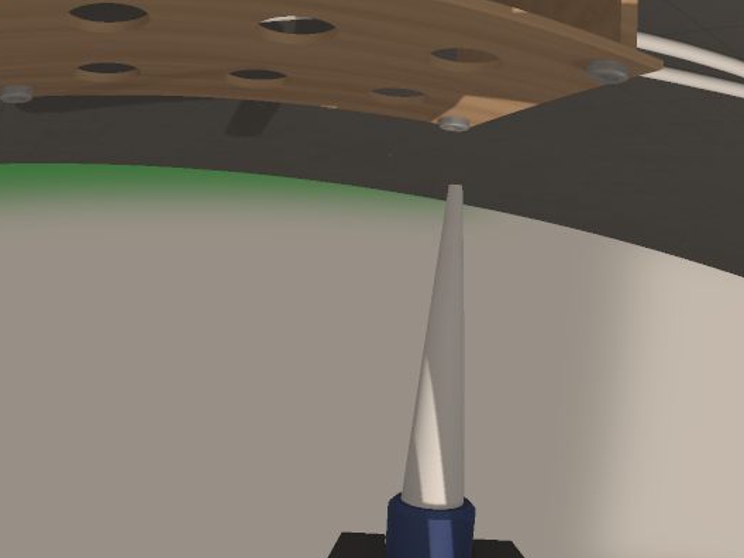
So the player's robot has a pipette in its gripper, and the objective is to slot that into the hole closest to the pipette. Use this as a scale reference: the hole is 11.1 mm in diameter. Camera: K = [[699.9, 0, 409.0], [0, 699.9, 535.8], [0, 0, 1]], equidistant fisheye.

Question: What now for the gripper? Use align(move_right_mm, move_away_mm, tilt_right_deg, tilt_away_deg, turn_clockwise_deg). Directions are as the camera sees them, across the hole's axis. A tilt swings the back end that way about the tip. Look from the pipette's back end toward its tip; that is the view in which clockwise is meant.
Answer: align(0.1, -0.5, 0, 0, 0)

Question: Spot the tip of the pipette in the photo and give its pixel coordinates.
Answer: [455, 185]

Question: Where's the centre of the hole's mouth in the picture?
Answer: [464, 60]

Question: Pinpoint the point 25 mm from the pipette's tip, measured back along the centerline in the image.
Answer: [443, 352]

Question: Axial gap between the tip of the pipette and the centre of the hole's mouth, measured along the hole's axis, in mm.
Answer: 19.5 mm

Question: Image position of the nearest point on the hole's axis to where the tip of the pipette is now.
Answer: [456, 184]

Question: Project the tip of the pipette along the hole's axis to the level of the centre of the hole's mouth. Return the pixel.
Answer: [464, 61]

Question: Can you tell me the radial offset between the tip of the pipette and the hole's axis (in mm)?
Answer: 0.5 mm
